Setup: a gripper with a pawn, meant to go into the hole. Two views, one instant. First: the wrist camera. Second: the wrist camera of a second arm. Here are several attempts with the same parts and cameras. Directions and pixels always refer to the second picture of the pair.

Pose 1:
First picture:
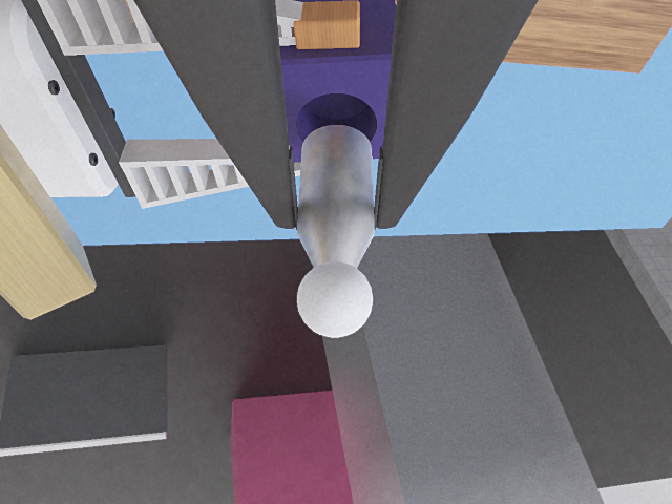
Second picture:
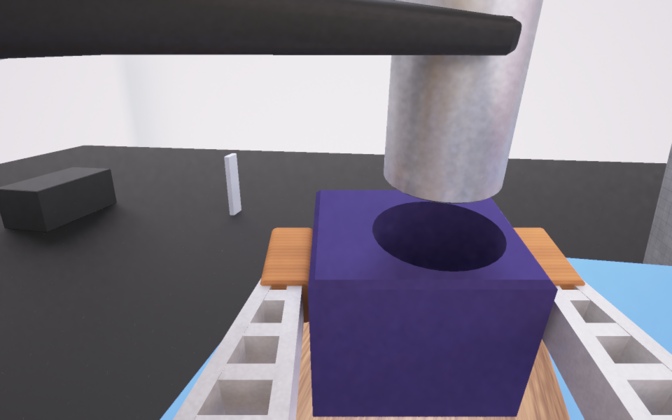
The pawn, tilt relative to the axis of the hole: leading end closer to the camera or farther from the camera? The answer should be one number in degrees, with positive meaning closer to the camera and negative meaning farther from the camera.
-1
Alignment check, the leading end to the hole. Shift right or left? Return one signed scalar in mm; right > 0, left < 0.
+0.8
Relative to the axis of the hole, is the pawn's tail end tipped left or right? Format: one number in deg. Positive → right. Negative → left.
0
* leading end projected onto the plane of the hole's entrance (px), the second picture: (433, 231)

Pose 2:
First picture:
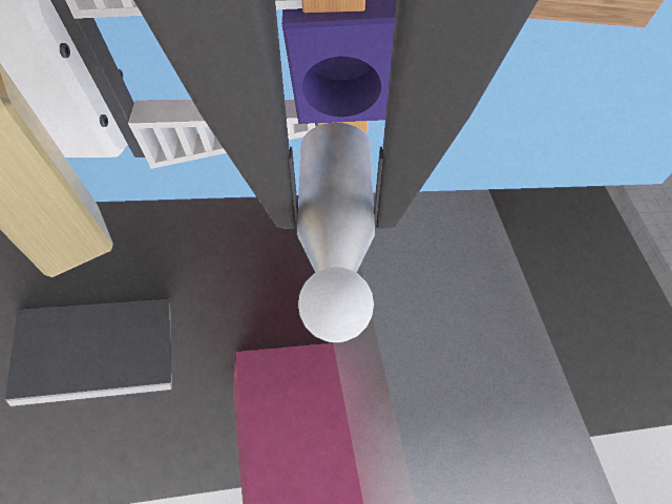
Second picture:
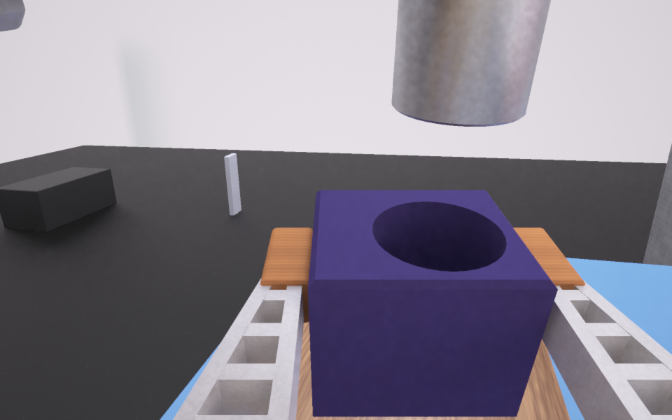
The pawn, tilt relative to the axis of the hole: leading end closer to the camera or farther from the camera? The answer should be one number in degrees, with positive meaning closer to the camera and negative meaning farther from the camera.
0
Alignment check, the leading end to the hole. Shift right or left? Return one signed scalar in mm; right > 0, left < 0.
-0.3
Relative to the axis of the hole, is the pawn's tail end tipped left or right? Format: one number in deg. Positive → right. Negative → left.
0
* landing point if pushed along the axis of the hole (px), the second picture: (438, 236)

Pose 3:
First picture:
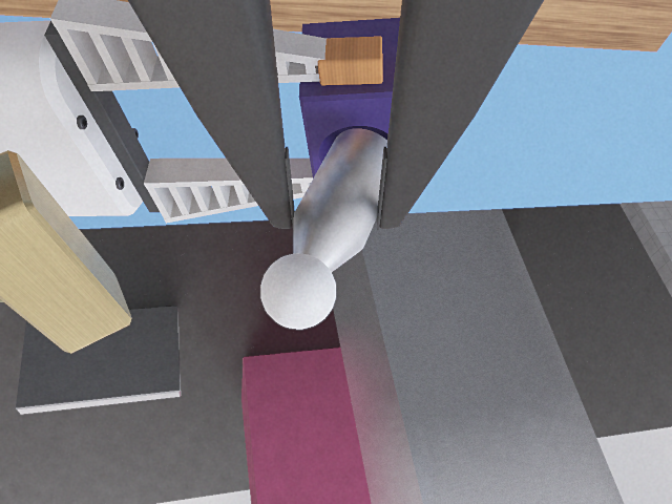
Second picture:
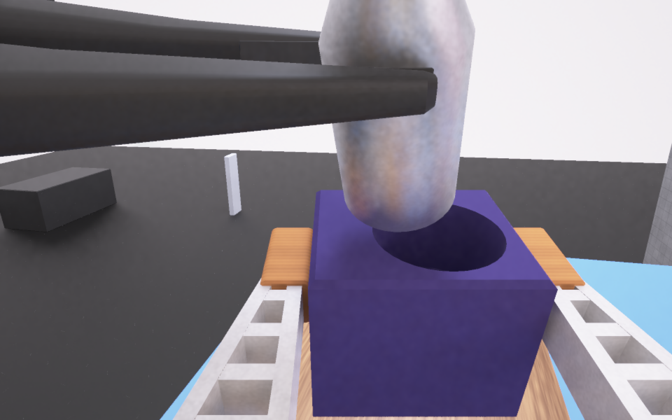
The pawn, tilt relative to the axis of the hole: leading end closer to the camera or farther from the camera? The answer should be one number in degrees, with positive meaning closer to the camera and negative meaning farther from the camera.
-21
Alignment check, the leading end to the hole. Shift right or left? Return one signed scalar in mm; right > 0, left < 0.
+9.4
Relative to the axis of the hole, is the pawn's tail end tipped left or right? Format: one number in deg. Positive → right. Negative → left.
-3
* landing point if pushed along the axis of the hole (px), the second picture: (395, 225)
